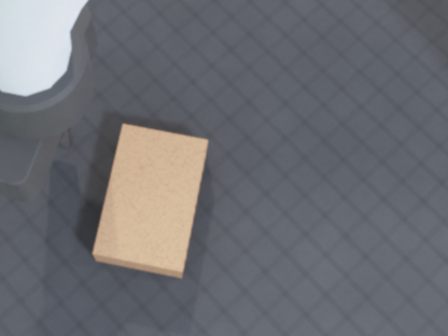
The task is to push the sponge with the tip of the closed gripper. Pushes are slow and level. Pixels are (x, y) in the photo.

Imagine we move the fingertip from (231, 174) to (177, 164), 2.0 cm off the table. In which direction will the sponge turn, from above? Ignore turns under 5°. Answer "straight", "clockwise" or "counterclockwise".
counterclockwise
